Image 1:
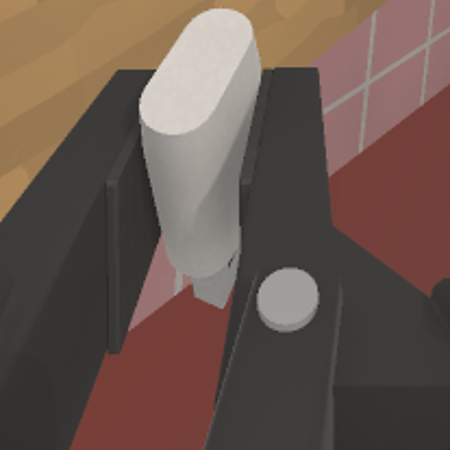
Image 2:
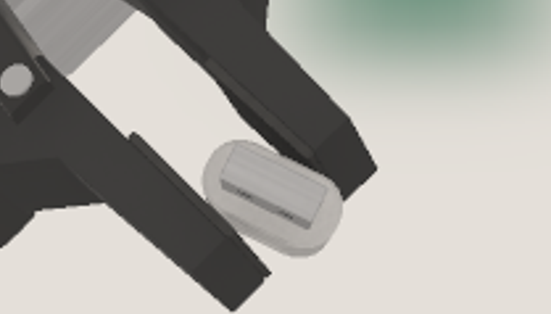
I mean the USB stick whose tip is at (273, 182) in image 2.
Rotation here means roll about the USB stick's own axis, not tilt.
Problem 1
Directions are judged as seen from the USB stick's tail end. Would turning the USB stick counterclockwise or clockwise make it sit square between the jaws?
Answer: counterclockwise

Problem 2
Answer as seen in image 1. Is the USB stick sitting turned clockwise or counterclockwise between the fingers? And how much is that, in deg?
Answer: 19° clockwise

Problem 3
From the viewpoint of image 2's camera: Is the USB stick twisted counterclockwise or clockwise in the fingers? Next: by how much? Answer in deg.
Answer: 19° counterclockwise

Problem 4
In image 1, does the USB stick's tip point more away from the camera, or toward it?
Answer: away
